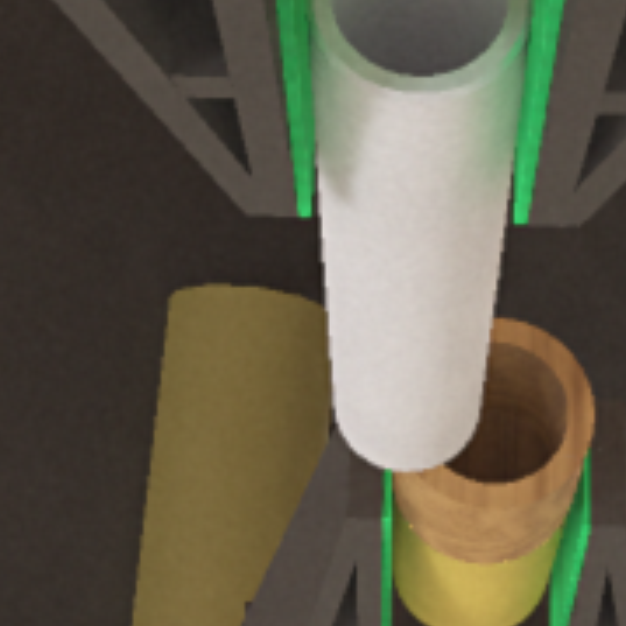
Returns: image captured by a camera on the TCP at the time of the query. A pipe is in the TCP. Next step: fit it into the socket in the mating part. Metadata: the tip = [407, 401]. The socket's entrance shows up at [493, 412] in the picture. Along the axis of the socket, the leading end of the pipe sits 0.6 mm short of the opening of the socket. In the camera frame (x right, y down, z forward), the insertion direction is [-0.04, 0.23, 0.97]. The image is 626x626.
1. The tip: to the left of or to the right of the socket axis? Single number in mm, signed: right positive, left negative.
-8.4
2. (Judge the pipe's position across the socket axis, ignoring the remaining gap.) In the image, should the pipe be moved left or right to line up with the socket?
Right
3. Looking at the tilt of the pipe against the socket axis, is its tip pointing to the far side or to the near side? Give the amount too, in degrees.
0°
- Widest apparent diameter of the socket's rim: 150 px
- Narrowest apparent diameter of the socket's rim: 142 px
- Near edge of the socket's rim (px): [487, 484]
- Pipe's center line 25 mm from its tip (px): [410, 302]
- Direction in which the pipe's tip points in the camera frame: [-0.04, 0.23, 0.97]
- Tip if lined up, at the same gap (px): [494, 410]
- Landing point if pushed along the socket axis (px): [407, 403]
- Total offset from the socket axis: 8.4 mm
